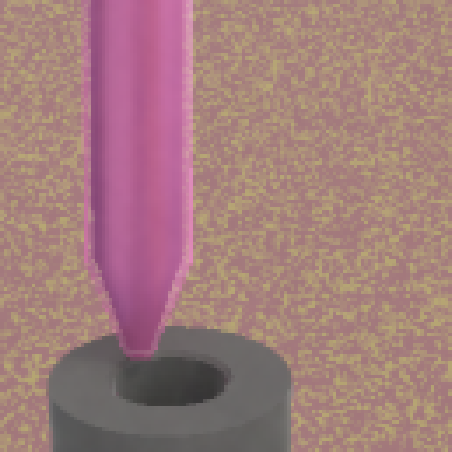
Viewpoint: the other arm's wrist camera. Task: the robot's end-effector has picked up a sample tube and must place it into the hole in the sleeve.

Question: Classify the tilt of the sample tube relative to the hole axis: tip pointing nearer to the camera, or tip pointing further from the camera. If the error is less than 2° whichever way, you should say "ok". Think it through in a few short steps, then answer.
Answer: If it were straight, the sample tube would be seen about 64° from end-on
It's seen about 79° from end-on
Its back end leans 79 - 64 = 15° further from the camera, so its tip points nearer to the camera
Answer: Nearer
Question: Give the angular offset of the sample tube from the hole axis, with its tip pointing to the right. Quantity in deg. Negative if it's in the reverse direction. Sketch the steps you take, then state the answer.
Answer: Tip at [138, 357]
30 mm back along its center line: [136, 41]
If it were straight, that would be at [129, 53]
The difference has a component of 7.4 px to the right
At about 10.96 px/mm, that's 7.4 / 10.96 = 0.7 mm
Its back end leans asin(0.7 / 30) = 1° that way, so its tip points to the left
Answer: -1
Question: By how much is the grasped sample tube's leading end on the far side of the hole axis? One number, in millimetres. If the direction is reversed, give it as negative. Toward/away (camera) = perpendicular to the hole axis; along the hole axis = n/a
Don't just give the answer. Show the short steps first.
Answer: Tip at [138, 357], hole at [169, 377]
Gap along the axis ≈ 0.5 mm
Pushed straight in, it lands at [139, 361]
Its miss has a component of 17.1 px further from the camera
Scale that way ≈ 4.67 px/mm
Offset = 17.1 / 4.67 = 3.7 mm
Answer: 3.7
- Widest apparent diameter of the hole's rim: 114 px
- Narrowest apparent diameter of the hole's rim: 51 px
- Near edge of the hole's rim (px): [170, 404]
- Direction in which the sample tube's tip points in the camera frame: [0.01, 0.99, 0.13]
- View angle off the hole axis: 63°
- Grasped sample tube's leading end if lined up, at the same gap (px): [169, 373]
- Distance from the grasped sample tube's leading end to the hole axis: 4.6 mm
